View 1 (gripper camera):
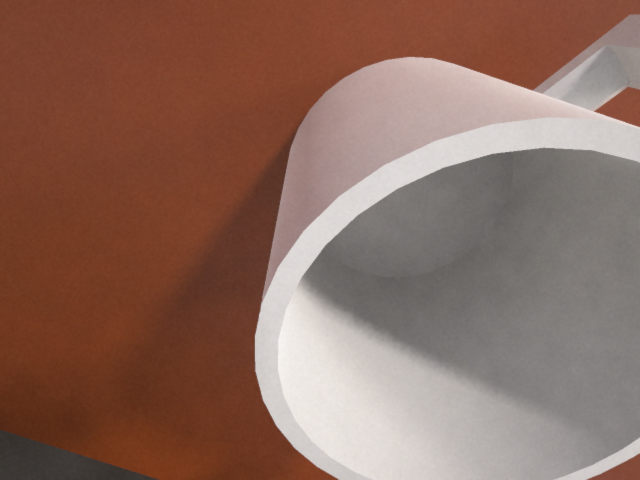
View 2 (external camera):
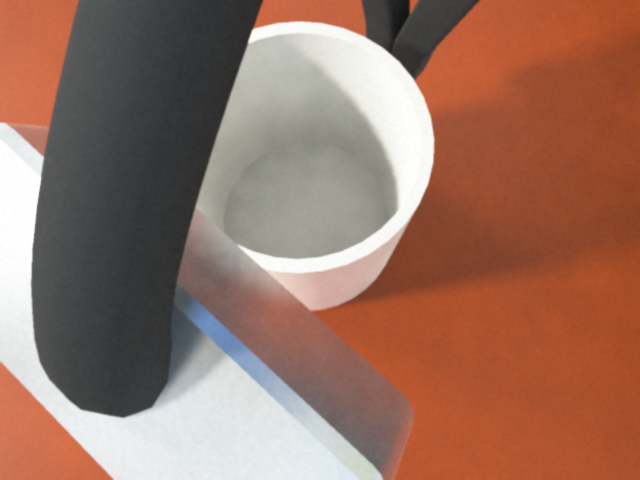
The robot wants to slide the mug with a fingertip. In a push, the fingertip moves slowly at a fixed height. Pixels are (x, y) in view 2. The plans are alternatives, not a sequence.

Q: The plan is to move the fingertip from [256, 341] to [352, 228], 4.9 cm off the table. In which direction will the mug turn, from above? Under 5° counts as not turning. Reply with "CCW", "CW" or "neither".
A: CCW

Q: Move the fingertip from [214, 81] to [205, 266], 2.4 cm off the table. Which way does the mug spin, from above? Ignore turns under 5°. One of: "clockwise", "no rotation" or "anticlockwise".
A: anticlockwise

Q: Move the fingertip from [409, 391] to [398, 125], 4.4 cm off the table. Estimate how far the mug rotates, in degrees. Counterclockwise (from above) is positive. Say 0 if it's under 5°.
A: 52
